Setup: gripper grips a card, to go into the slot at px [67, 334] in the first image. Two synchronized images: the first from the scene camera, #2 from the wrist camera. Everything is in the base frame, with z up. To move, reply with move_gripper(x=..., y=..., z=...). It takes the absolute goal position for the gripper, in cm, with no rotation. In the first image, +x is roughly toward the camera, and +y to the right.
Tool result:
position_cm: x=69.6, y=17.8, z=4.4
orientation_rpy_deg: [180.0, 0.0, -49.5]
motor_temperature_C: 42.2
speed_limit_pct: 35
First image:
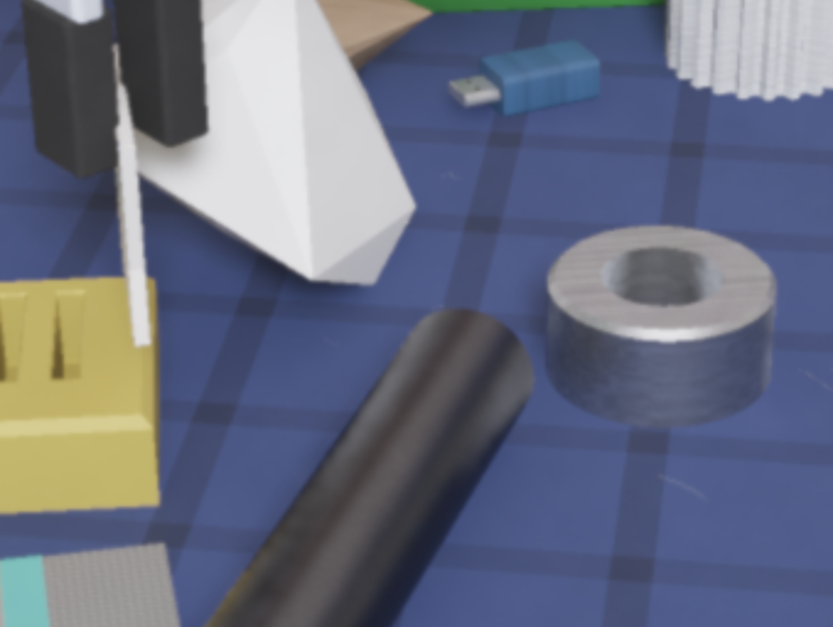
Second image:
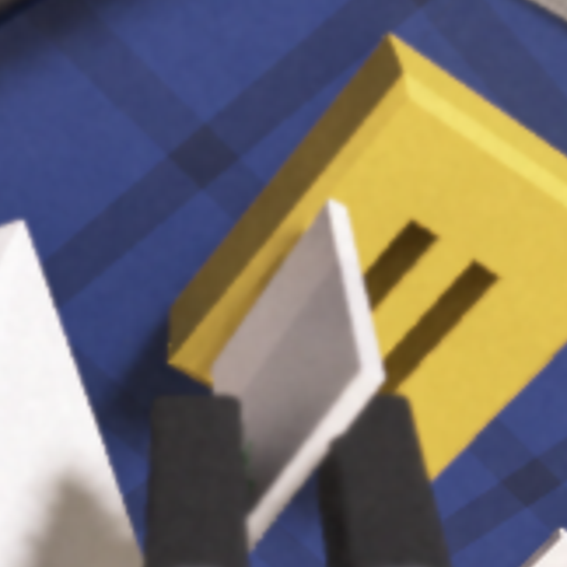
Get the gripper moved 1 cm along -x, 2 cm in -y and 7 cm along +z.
move_gripper(x=68.6, y=15.8, z=11.4)
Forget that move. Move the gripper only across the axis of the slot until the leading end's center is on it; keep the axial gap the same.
move_gripper(x=69.8, y=16.8, z=4.4)
